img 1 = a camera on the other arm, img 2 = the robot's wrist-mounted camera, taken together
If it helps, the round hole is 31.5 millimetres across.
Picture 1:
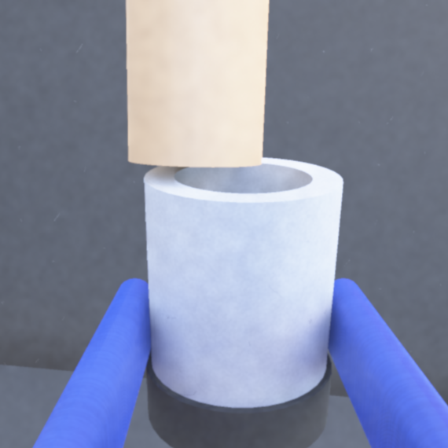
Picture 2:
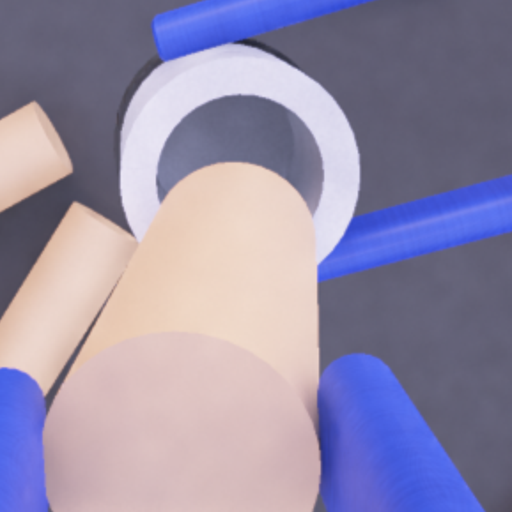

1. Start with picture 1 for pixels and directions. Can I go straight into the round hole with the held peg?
No. Swing the held peg's back end 7.7° toward the viewer, pivoting on its tip. Move the held peg 11.0 mm to the right and 4.6 mm toward the viewer. Then guide it straight in.
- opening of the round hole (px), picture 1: (243, 176)
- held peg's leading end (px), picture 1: (195, 161)
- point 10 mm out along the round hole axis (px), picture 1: (244, 131)
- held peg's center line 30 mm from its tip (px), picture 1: (197, 23)
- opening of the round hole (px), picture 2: (240, 179)
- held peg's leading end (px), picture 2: (233, 244)
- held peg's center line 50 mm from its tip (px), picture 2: (215, 315)
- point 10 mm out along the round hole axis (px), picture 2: (244, 187)
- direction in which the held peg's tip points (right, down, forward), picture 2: [0.13, -0.30, 0.94]
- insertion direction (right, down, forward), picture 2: [-0.01, -0.28, 0.96]
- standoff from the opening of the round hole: 2.2 mm
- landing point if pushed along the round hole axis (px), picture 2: (232, 241)
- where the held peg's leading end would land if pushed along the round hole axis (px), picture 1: (195, 171)

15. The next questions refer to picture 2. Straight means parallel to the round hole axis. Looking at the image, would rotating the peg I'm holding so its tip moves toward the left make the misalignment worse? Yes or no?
No
